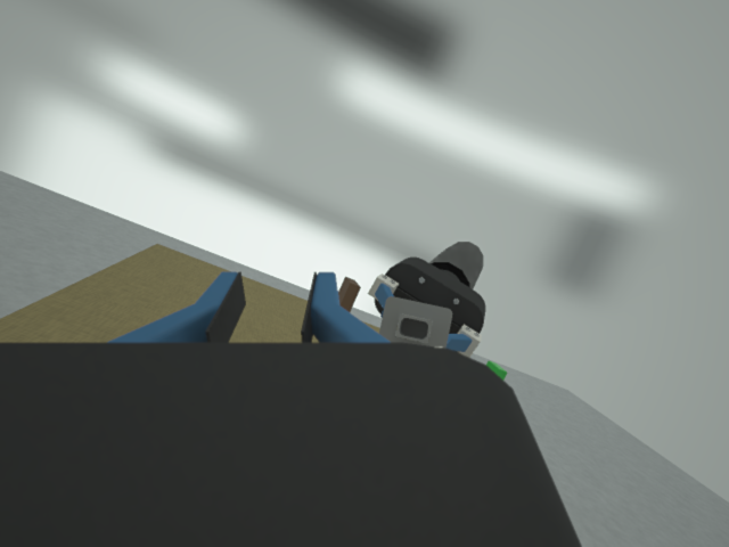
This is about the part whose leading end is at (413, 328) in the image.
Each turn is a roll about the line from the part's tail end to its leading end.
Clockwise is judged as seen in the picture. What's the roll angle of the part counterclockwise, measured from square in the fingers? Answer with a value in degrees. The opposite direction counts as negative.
20
